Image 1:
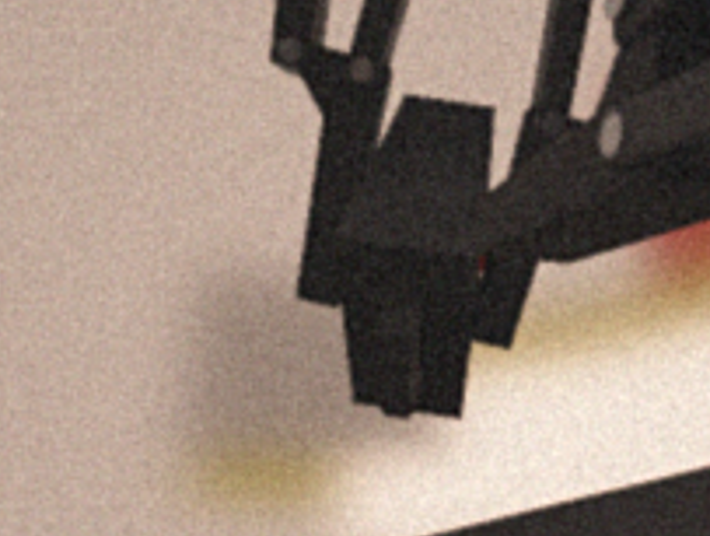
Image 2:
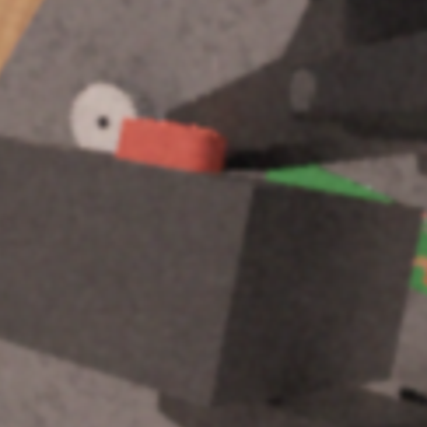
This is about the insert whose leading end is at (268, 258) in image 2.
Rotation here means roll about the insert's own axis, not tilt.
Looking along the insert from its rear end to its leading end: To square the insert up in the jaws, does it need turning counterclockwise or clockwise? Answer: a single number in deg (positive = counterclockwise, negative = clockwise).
10
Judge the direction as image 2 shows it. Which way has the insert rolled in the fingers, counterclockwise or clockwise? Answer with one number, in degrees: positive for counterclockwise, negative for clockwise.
-10
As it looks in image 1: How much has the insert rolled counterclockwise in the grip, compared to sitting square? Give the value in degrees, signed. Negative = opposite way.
10
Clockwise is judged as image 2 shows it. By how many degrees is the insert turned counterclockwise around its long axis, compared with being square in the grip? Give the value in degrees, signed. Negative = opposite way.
-10
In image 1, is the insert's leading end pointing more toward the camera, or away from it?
Toward
